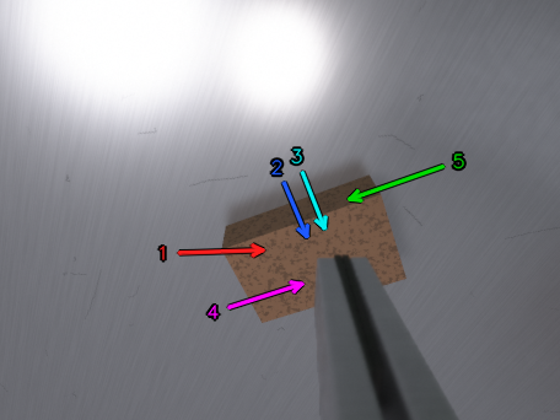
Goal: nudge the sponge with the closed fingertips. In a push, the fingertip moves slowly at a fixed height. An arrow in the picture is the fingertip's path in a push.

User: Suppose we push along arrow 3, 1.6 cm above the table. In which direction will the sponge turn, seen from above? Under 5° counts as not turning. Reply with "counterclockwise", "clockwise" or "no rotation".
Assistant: clockwise
